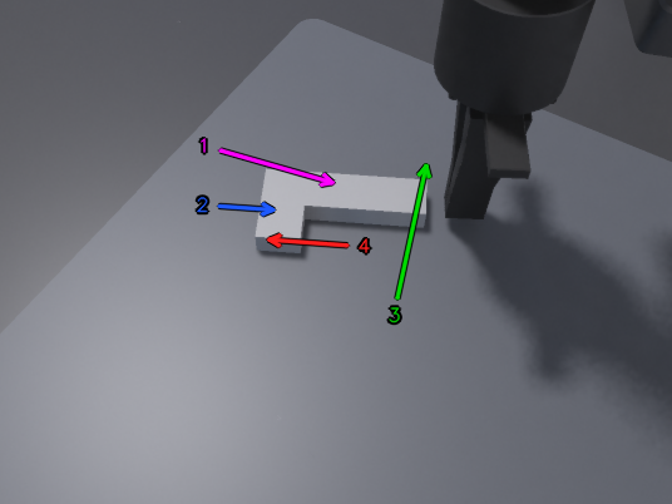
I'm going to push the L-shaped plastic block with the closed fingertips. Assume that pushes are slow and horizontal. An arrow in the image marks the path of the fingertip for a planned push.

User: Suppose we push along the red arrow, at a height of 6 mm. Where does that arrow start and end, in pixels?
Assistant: From (347, 245) to (269, 239)

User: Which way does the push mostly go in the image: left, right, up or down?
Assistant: left

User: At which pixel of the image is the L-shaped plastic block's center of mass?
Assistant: (331, 203)

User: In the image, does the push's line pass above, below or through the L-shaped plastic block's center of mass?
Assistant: Below it

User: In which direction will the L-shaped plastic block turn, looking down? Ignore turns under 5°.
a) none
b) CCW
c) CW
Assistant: c
